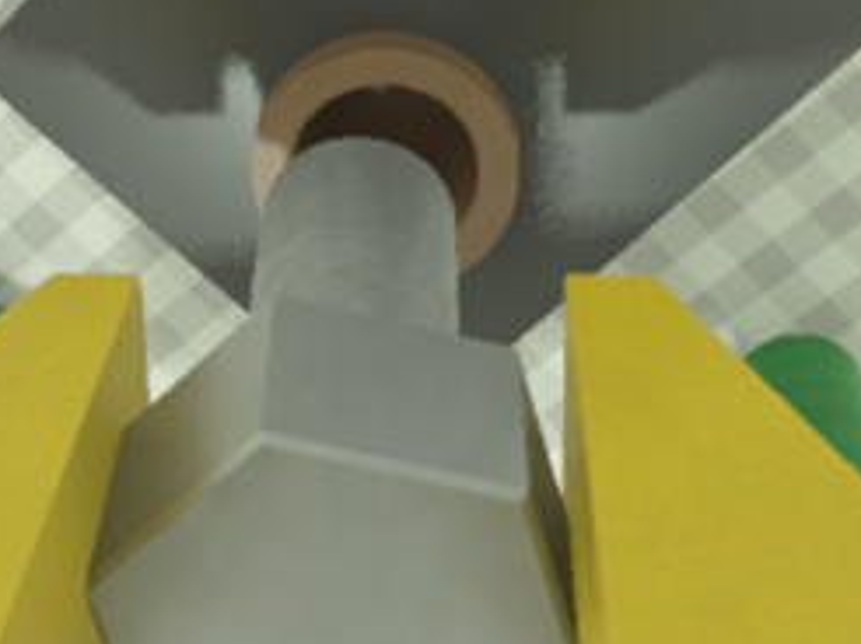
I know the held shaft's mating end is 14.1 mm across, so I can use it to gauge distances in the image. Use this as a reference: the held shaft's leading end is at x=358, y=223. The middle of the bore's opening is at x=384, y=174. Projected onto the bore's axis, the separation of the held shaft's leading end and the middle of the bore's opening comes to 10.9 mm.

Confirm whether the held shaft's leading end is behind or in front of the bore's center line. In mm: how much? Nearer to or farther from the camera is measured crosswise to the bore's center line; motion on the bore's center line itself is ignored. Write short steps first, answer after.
Leading end at x=358, y=223, bore at x=384, y=174
Gap along the axis ≈ 10.9 mm
Pushed straight in, it lands at x=364, y=163
Its miss has a component of 9.4 px toward the viewer
Scale that way ≈ 11.72 px/mm
Offset = 9.4 / 11.72 = 0.8 mm
So: 0.8 mm in front
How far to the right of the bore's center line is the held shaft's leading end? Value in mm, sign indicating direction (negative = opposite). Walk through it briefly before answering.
Leading end at x=358, y=223, bore at x=384, y=174
Gap along the axis ≈ 10.9 mm
Pushed straight in, it lands at x=364, y=163
Its miss has a component of 20.7 px to the left
Scale that way ≈ 12.86 px/mm
Offset = 20.7 / 12.86 = 1.6 mm
So: -1.6
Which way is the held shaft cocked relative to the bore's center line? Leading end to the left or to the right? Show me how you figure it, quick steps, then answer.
Leading end at x=358, y=223
30 mm back along its center line: x=346, y=470
If it were straight, that would be at x=334, y=440
The difference has a component of 14.4 px to the right
At about 16.67 px/mm, that's 14.4 / 16.67 = 0.9 mm
Its back end leans asin(0.9 / 30) = 2° that way, so its leading end points to the left
So: Left
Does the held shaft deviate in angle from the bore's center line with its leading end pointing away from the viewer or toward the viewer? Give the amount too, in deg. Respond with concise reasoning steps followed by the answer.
Leading end at x=358, y=223
30 mm back along its center line: x=346, y=470
If it were straight, that would be at x=334, y=440
The difference has a component of 29.7 px away from the viewer
At about 14.29 px/mm, that's 29.7 / 14.29 = 2.1 mm
Its back end leans asin(2.1 / 30) = 4° that way, so its leading end points toward the viewer
So: 4° toward
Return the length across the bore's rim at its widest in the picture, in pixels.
189
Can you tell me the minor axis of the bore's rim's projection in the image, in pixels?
171
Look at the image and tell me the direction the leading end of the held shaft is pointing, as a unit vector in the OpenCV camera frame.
[0.04, -0.46, 0.89]
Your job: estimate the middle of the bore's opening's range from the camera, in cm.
16.3 cm
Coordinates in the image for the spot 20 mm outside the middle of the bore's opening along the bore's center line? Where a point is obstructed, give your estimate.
x=374, y=293
